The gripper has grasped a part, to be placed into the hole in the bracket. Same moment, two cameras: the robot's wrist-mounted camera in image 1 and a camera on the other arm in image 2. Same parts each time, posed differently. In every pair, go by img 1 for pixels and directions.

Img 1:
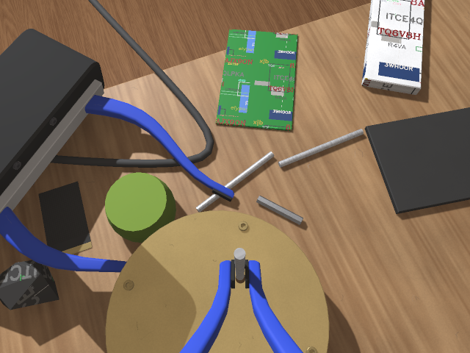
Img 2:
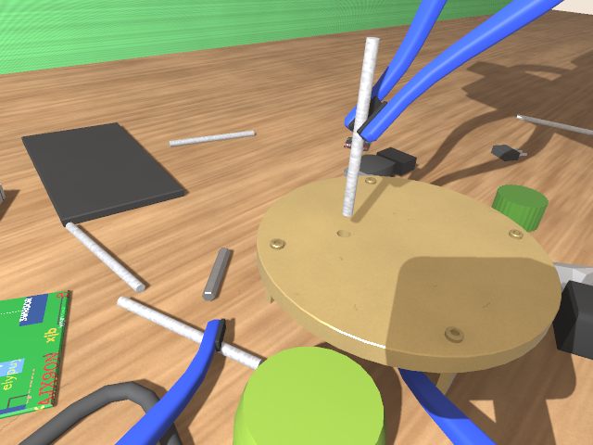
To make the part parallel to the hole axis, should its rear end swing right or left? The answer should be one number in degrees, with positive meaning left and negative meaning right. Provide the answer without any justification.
0.0
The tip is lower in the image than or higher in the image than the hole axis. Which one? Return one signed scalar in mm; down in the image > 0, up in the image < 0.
0.1
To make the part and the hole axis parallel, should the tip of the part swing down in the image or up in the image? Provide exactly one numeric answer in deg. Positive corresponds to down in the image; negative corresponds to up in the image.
0.0
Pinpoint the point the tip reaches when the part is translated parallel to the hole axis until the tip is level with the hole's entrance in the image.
(240, 278)

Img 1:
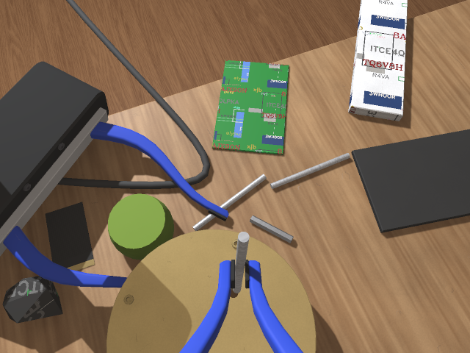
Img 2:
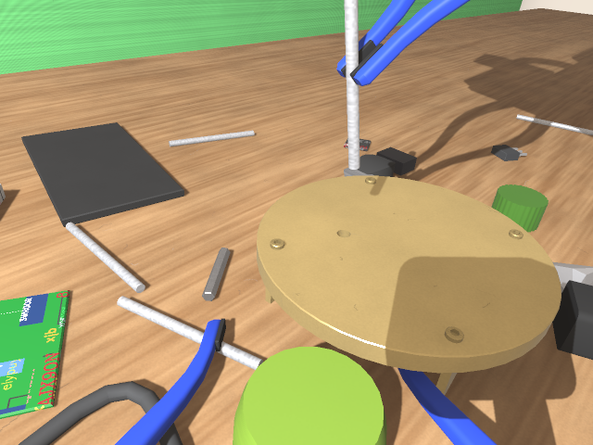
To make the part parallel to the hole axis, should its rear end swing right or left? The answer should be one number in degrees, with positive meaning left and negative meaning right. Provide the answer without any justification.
2.8
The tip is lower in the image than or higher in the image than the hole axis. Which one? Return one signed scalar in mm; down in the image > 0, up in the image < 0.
1.9
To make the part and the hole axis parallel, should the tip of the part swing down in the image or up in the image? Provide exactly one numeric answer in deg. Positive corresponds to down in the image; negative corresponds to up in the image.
-8.3
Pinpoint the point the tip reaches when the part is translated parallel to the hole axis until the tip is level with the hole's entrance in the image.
(237, 296)

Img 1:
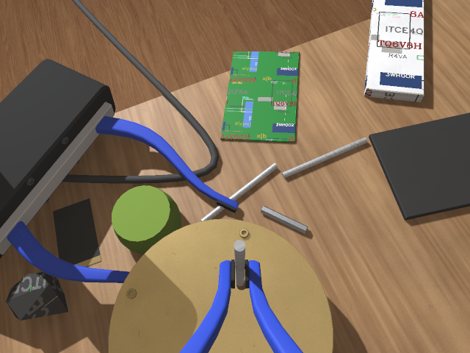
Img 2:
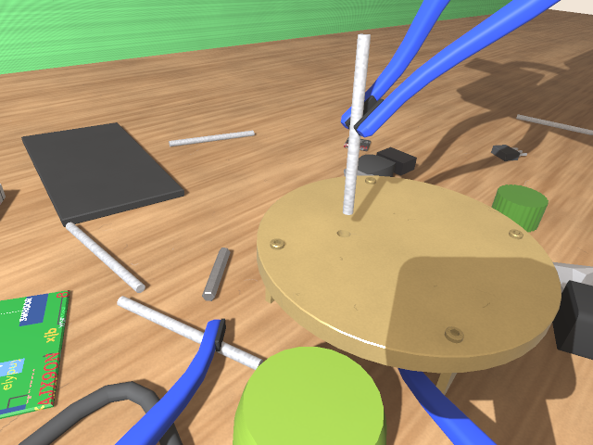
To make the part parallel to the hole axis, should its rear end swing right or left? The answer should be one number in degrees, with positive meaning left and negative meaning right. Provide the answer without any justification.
4.8
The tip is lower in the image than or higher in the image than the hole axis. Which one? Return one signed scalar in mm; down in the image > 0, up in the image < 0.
0.5
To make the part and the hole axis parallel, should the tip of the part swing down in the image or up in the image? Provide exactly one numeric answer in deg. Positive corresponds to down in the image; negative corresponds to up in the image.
-0.1
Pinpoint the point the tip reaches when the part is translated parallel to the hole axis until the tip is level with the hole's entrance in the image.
(241, 285)

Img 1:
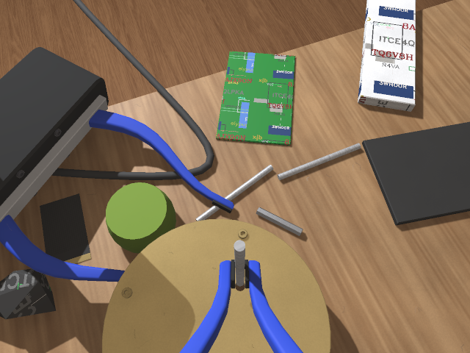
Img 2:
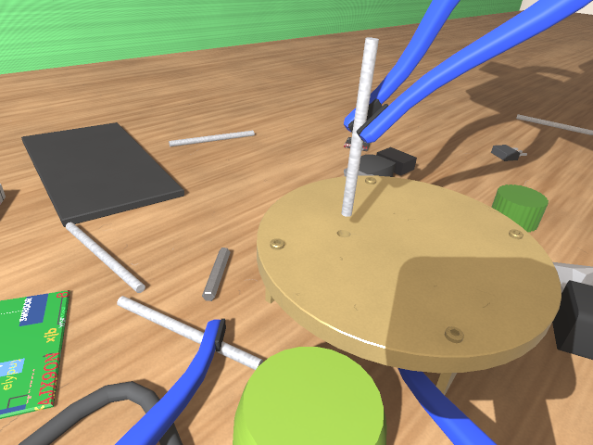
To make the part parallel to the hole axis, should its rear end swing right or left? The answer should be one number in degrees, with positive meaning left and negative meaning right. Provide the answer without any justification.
0.0
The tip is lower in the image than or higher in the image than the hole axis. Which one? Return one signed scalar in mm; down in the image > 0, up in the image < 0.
0.0
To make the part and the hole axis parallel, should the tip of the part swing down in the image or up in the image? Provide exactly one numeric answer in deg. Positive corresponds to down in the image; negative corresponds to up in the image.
0.0
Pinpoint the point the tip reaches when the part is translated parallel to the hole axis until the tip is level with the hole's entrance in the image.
(240, 285)

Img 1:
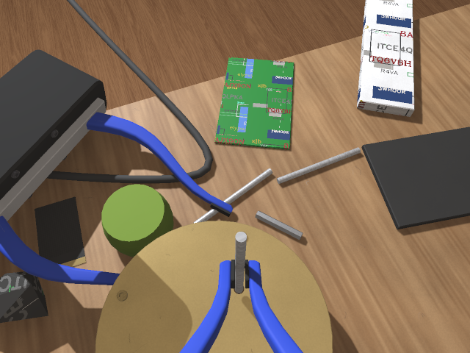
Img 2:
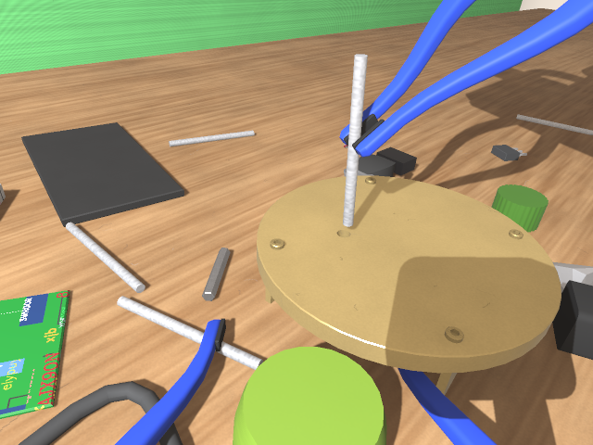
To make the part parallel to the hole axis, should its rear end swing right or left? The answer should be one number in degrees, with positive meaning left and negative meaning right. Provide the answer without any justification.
0.6
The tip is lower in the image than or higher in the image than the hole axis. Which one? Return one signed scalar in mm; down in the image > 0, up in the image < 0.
1.3
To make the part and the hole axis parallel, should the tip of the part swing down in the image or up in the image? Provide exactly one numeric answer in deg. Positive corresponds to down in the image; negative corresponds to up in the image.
-3.7
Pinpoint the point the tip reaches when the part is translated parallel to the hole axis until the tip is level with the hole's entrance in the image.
(238, 291)

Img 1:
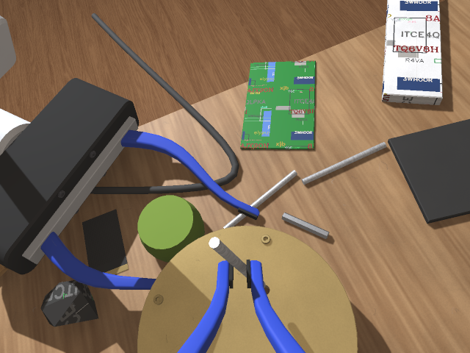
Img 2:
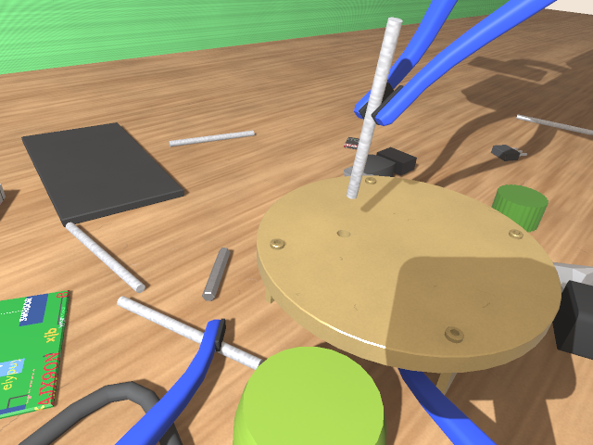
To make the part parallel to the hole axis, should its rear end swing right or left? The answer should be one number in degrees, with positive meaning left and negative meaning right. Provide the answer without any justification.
-9.9
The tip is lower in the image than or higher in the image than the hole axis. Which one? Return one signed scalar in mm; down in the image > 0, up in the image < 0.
1.1
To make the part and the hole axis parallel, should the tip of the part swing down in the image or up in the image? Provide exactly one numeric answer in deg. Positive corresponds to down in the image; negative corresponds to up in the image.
-1.7
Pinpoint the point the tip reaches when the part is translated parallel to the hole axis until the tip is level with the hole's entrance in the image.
(264, 292)
